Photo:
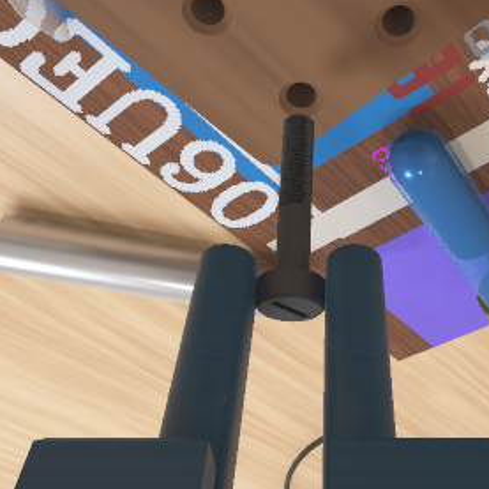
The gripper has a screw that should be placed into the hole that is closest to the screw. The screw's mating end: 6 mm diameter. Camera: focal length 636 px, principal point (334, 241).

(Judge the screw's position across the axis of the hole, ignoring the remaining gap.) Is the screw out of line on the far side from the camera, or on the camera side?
On the camera side, 2.6 mm.

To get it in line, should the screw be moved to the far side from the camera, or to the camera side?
To the far side from the camera, 2.6 mm.

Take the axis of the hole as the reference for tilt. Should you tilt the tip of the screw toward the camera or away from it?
away
